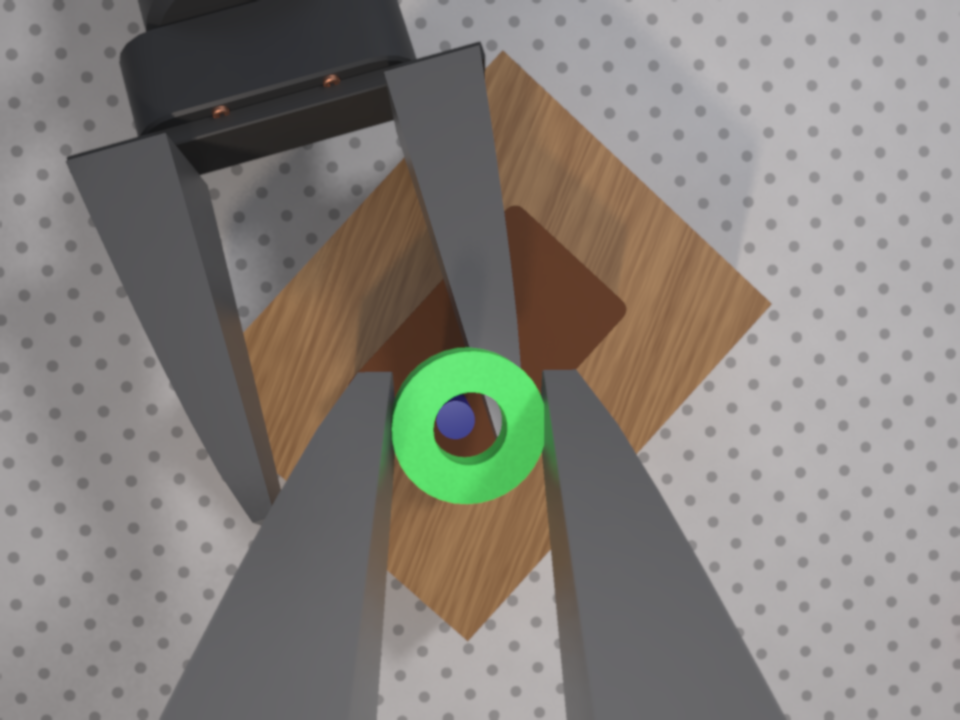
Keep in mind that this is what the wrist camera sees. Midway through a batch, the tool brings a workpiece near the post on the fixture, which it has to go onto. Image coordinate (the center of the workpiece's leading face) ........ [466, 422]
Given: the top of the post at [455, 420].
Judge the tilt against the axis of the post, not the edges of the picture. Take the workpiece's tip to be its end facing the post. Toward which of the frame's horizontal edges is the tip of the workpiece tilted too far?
Toward the top edge

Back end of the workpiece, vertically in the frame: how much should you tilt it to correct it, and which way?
8°, up
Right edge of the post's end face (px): [474, 419]
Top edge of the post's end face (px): [455, 401]
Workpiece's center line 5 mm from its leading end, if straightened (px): [466, 424]

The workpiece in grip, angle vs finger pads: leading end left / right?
Left
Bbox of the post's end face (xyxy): [436, 401, 474, 438]

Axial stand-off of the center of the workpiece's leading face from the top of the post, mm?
Can't tell exactly from nearly end-on: roughly 42 to 64 mm. A look from the side would help.
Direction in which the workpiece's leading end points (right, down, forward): [-0.17, -0.15, 0.97]
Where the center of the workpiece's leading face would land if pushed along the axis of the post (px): [458, 401]

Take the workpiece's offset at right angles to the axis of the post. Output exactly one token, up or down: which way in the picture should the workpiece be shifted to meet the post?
down
